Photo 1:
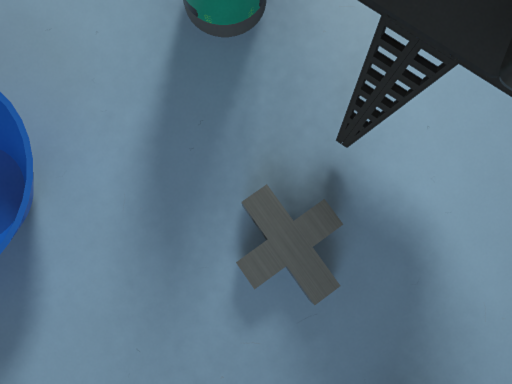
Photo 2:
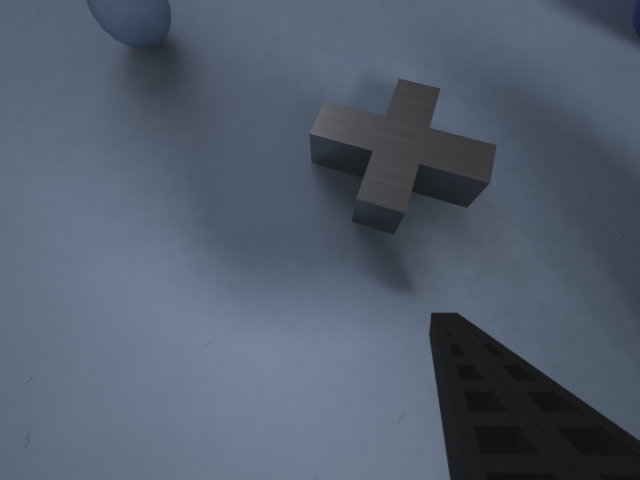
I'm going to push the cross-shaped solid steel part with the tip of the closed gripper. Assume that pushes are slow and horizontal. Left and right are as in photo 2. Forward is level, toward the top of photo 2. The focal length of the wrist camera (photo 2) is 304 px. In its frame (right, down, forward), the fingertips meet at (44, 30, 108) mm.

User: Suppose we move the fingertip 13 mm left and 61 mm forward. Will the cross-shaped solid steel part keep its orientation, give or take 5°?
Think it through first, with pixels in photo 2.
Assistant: The push goes from (443, 323) to (390, 176).
In photo 2, it goes mostly up.
The center of mass is at (396, 154). Projected to the push's height, it's at (398, 147).
The push's line passes left of the center of mass.
Pushing up, left of the center of mass, turns it clockwise.
Answer: No.
